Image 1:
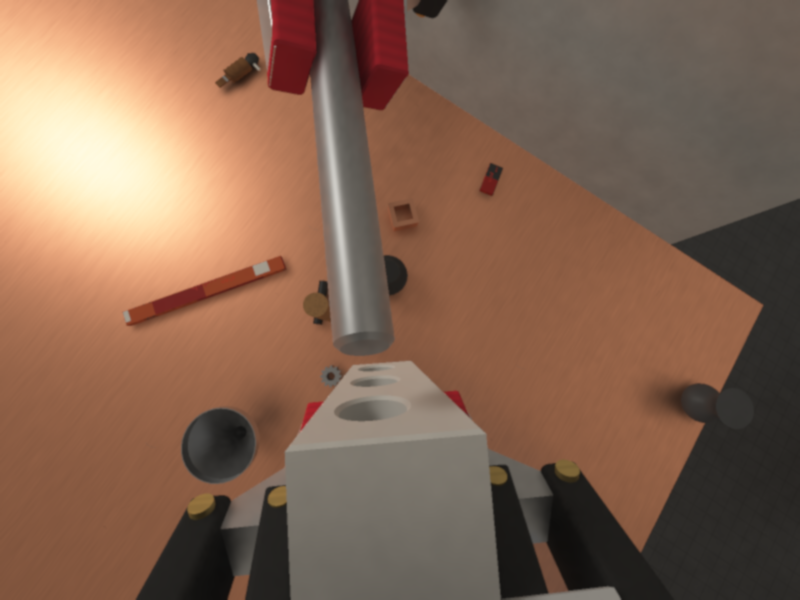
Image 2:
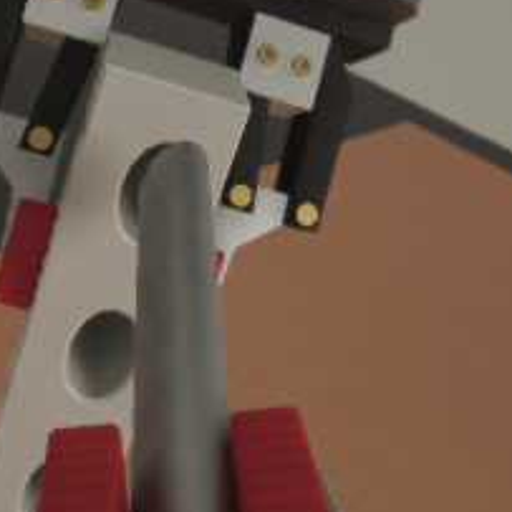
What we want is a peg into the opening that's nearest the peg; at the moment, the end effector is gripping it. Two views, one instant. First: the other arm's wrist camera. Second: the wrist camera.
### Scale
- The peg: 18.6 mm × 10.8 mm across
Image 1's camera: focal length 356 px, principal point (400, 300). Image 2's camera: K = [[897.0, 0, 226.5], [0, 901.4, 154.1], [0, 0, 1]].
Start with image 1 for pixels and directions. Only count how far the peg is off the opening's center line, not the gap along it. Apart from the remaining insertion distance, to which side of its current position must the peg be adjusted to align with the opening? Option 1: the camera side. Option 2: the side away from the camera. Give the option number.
2
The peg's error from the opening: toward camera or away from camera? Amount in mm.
Toward camera, 8.3 mm.
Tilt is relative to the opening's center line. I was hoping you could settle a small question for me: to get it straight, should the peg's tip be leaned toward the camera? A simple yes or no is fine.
No
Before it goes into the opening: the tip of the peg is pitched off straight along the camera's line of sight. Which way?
Toward the lens
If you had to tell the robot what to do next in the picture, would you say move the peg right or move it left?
I'd say move it right.
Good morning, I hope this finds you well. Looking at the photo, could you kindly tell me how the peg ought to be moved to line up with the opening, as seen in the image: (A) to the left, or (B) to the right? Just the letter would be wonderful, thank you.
B
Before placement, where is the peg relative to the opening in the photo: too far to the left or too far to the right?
It's too far to the left.
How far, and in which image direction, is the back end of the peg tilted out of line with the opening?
3° to the left
